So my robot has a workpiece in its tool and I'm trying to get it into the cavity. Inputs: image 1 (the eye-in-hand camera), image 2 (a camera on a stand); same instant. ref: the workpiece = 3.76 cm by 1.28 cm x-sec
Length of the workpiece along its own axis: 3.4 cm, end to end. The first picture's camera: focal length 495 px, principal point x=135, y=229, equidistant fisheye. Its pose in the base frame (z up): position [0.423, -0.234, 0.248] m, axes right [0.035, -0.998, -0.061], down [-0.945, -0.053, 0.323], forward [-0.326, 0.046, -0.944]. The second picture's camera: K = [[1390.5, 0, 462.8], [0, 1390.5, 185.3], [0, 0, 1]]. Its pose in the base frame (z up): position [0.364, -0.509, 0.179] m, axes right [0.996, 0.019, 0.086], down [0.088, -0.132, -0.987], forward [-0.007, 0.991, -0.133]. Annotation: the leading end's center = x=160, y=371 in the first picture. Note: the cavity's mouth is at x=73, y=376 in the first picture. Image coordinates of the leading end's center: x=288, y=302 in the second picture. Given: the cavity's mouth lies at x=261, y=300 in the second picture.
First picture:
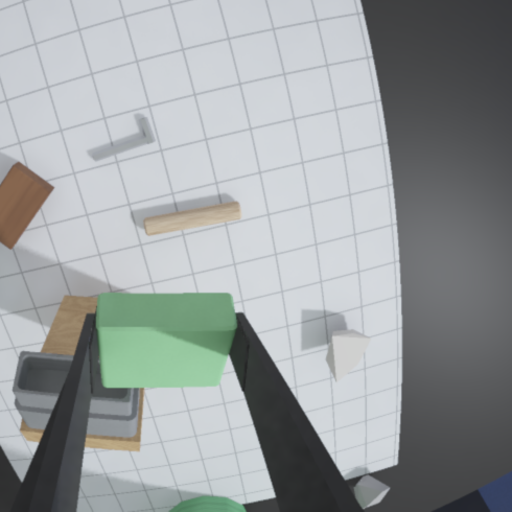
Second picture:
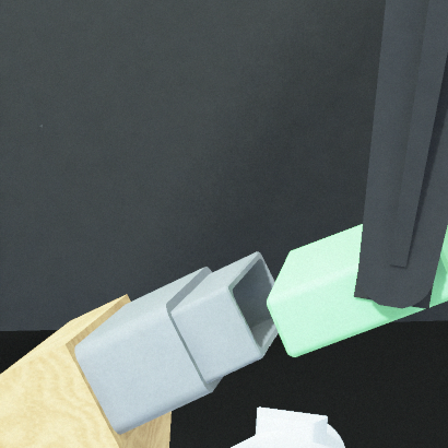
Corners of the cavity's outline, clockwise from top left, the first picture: x=23, y=353, x=130, y=362, x=126, y=399, x=16, y=389
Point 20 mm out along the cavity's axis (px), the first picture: x=66, y=351
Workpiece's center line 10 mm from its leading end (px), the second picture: x=335, y=285
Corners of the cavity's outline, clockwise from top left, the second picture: x=261, y=256, x=287, y=309, x=261, y=350, x=230, y=290
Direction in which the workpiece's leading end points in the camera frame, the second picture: [-0.93, 0.35, 0.06]
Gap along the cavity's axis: 12.2 mm
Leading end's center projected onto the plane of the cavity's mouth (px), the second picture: x=234, y=328
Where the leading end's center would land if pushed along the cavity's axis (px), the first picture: x=159, y=385
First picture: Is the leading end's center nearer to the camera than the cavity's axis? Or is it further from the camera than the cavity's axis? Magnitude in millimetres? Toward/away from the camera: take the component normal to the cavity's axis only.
Nearer, 6.3 mm
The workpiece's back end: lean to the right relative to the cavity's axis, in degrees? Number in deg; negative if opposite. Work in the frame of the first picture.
+0.8
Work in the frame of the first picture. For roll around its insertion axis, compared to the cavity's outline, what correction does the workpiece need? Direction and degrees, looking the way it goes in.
Clockwise 4.0°
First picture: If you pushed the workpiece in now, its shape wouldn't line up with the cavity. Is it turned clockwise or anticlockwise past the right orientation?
It's turned anticlockwise past it.
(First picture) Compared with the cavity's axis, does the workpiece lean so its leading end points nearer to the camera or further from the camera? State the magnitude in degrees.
Nearer, 4.5°
